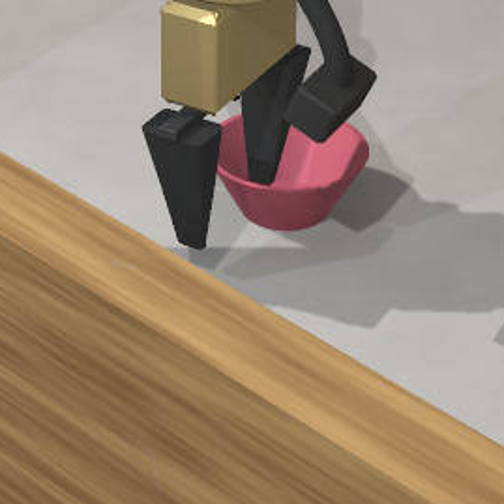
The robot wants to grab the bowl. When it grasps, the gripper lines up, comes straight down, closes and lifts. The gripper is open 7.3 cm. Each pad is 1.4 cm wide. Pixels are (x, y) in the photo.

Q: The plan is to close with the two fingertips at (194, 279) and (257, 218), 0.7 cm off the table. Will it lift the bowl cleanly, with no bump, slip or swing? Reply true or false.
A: false
